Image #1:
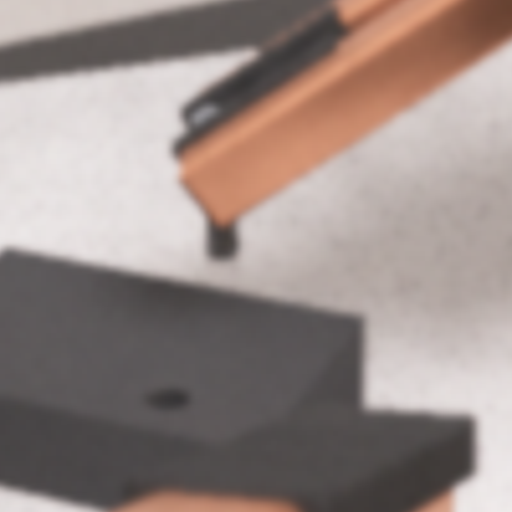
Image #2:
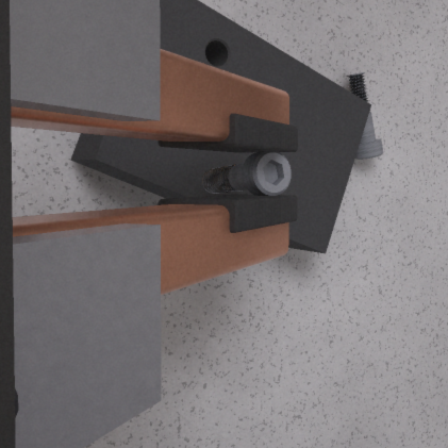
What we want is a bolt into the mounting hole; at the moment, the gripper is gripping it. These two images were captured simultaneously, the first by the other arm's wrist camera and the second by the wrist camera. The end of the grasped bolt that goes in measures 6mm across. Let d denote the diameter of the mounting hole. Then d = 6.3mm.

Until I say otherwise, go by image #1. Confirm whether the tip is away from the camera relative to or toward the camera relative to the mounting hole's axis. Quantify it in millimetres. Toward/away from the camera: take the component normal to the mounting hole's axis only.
Away, 30.5 mm
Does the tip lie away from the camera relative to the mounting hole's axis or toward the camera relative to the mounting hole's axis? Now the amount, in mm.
Away, 30.5 mm
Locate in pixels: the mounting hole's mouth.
[168, 396]
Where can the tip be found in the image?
[222, 253]
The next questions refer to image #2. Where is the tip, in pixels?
[213, 181]
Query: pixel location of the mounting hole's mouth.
[217, 53]
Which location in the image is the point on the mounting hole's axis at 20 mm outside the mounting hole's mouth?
[261, 41]
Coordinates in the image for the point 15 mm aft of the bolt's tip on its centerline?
[246, 176]
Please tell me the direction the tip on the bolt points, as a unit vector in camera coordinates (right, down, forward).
[-0.58, 0.04, 0.82]
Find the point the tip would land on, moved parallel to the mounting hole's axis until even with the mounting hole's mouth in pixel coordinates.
[195, 180]
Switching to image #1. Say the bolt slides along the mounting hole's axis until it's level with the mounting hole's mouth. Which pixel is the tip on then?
[222, 301]
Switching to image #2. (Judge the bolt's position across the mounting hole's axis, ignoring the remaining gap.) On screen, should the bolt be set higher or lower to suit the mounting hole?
higher
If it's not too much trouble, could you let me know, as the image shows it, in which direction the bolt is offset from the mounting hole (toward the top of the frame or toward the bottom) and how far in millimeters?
Toward the bottom of the frame, 29.7 mm
